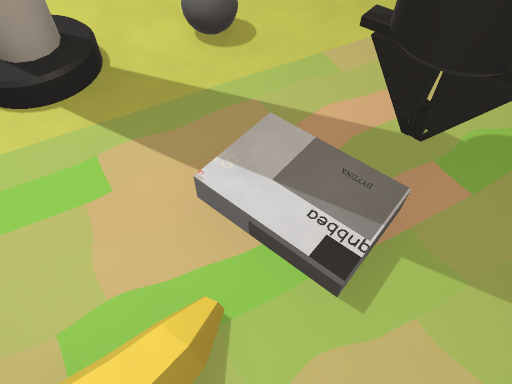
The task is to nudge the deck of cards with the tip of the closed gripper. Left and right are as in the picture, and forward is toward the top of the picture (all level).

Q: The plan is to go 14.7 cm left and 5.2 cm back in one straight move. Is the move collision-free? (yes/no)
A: no
